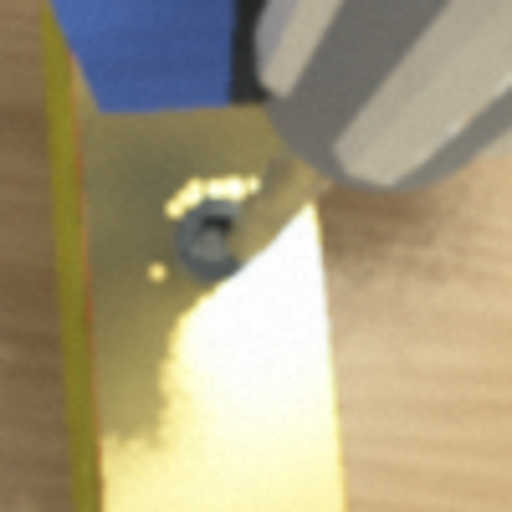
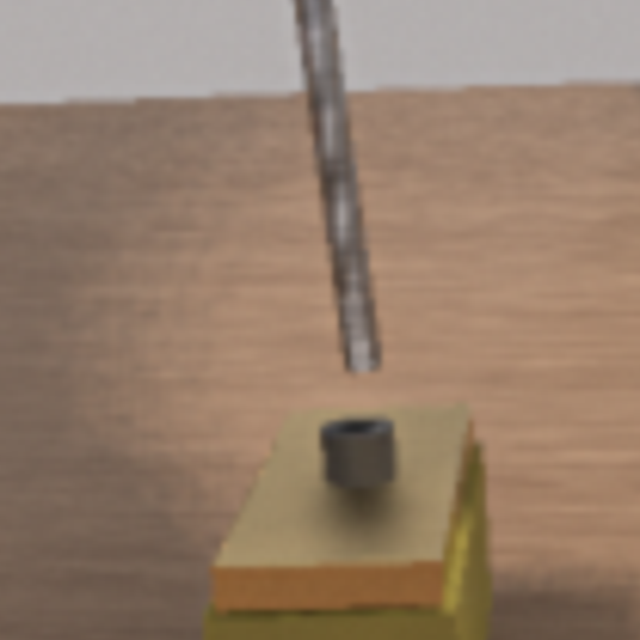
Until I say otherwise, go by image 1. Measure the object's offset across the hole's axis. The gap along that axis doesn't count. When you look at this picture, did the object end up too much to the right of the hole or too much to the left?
right

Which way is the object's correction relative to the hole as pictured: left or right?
Left

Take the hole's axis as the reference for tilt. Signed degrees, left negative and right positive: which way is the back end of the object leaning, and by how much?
-4°

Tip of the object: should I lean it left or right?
Left.

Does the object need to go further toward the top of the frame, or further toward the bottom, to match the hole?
Further toward the top

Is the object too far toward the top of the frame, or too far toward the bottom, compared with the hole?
Too far toward the bottom
